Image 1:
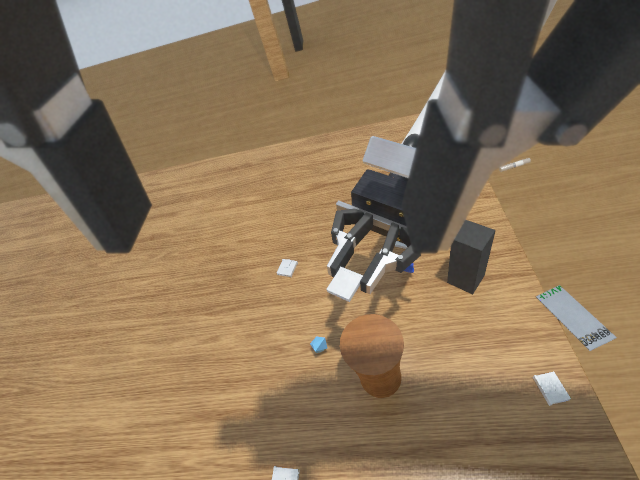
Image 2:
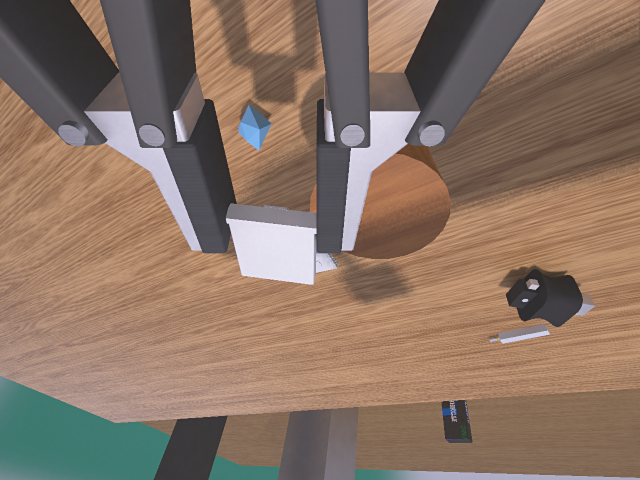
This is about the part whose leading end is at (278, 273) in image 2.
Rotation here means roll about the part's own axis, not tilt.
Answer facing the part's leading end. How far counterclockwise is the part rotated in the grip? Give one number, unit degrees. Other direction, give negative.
9
